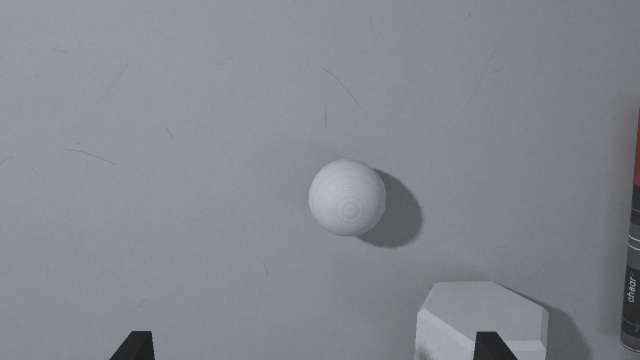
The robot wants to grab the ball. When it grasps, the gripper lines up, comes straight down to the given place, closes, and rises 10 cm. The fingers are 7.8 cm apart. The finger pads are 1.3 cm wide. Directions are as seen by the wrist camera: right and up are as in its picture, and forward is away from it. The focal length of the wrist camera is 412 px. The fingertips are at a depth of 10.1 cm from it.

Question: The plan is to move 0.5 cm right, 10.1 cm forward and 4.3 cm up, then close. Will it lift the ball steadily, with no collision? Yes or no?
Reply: Yes

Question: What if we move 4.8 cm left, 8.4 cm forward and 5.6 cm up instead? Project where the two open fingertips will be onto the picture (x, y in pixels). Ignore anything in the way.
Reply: [123, 149] and [298, 150]
